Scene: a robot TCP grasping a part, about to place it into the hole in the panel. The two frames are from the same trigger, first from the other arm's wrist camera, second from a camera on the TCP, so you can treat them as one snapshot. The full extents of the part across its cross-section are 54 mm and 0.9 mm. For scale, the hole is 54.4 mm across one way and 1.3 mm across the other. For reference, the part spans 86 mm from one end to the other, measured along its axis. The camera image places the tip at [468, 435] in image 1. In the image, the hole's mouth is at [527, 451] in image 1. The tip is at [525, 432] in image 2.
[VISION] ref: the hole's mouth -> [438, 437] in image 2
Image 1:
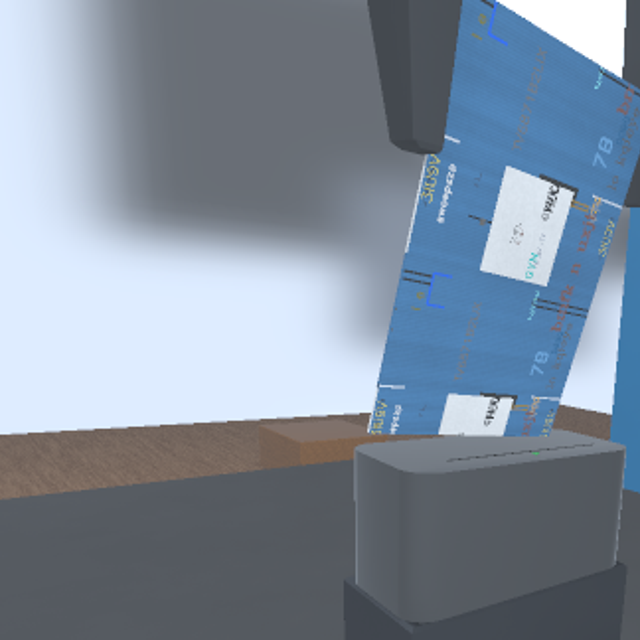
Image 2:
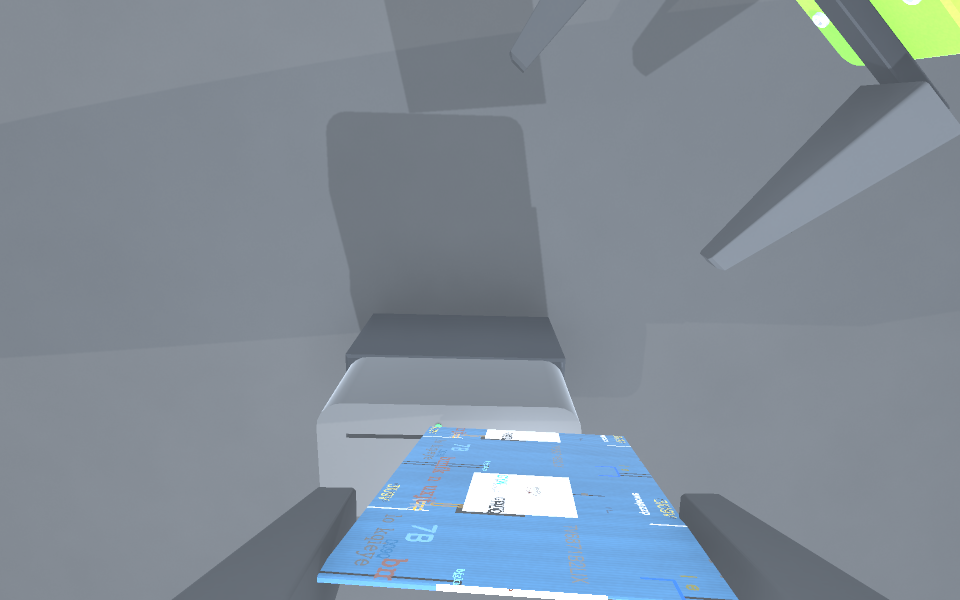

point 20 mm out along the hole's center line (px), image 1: [531, 381]
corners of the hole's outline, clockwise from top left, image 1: [448, 459], [590, 444], [593, 444], [451, 460]
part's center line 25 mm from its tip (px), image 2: [525, 457]
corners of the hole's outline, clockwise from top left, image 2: [349, 433], [527, 437], [526, 441], [349, 437]
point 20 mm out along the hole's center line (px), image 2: [432, 474]
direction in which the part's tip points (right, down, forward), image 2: [0.07, -0.02, 1.00]
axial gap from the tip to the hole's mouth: 7.7 mm
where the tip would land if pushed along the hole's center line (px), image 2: [523, 420]
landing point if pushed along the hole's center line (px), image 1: [467, 464]

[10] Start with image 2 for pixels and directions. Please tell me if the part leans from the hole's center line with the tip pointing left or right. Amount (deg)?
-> 5 degrees right

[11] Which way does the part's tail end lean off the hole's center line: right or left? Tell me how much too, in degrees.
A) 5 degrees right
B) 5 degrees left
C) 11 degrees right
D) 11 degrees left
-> B

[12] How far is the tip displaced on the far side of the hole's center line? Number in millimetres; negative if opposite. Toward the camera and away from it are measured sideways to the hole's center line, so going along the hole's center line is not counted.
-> -5.6

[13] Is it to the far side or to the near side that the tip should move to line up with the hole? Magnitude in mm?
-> 5.6 mm to the far side

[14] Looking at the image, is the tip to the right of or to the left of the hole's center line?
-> right

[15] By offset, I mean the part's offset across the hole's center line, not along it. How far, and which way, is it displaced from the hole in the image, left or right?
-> 25.0 mm right

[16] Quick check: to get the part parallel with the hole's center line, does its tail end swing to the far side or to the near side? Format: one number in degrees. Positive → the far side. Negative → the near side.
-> 14

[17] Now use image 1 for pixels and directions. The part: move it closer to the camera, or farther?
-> Farther
